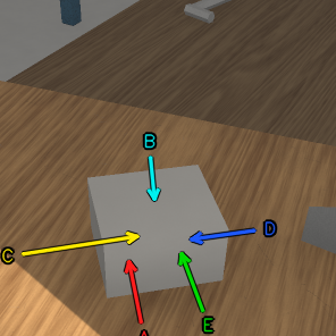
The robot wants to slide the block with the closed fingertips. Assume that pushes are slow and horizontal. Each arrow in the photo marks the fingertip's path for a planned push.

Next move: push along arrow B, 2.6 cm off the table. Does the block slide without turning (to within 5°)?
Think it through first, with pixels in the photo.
The push goes from (150, 157) to (154, 199).
In the photo, it goes mostly down.
The center of mass is at (154, 228). Projected to the push's height, it's at (154, 210).
The push's line passes through the center of mass.
Pushing down, through the center of mass, slides it with almost no turn.
Answer: Yes.
